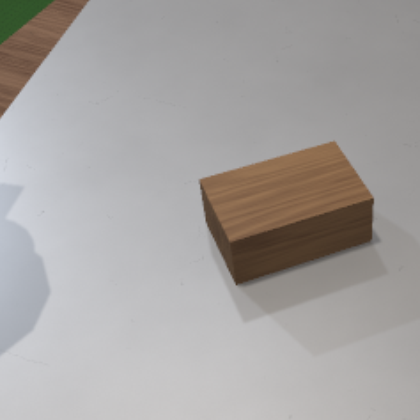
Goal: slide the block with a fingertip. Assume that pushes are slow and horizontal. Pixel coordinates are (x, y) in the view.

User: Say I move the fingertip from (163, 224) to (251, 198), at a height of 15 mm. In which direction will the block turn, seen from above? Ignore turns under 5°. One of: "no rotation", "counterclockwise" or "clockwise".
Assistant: clockwise
